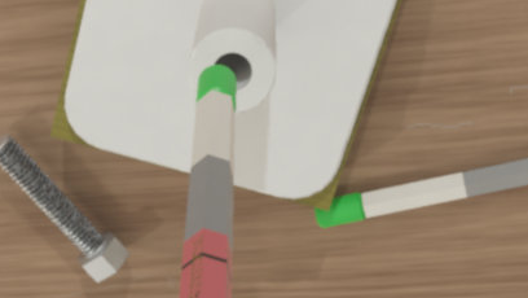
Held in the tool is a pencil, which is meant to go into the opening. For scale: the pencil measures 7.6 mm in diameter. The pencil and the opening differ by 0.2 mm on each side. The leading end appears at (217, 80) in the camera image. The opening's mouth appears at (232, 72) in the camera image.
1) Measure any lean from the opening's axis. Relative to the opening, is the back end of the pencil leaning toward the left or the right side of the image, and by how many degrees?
Toward the right side, 1.6 degrees
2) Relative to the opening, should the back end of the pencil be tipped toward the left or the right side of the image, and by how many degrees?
Toward the left side, 1.6 degrees
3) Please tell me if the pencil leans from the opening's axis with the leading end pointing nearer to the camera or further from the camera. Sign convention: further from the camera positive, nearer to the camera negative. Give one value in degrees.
-5.1
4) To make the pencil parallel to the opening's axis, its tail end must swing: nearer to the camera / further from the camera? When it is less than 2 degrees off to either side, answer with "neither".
nearer
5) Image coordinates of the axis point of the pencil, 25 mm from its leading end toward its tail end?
(214, 135)
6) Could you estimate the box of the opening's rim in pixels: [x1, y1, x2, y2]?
[212, 52, 252, 91]
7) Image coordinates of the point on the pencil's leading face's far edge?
(215, 94)
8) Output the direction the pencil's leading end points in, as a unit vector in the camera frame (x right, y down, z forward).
[0.04, -0.52, 0.85]
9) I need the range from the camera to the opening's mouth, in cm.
24.2 cm
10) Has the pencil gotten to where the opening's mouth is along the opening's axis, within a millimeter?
no
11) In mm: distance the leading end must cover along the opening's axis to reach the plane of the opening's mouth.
6.6 mm
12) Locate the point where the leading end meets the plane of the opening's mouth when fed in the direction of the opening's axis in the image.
(218, 71)
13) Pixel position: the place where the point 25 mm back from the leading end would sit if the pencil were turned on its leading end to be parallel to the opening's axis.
(211, 123)
